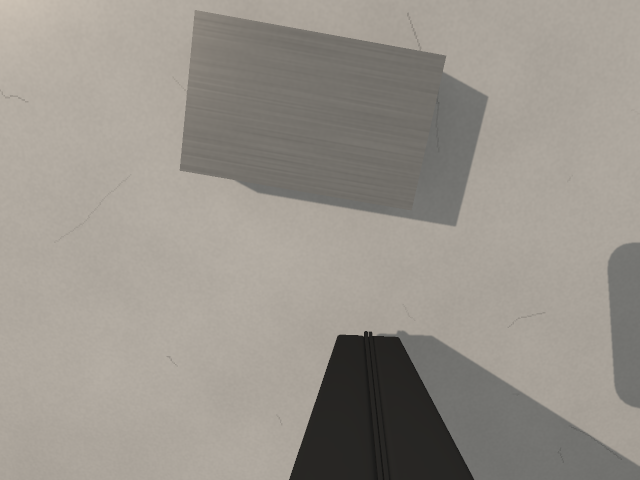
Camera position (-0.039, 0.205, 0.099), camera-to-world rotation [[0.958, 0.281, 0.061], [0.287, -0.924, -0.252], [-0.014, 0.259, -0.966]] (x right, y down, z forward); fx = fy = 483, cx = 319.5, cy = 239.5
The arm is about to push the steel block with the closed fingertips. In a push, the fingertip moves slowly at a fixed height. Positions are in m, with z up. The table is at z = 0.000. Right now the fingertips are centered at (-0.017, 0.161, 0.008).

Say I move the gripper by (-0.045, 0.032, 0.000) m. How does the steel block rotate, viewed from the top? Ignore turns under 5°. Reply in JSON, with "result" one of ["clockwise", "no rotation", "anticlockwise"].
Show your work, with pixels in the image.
The push goes from (365, 353) to (186, 135).
In the image, it goes mostly up.
The center of mass is at (309, 114).
The push's line passes left of the center of mass.
Pushing up, left of the center of mass, turns it clockwise.
Answer: {"result": "clockwise"}
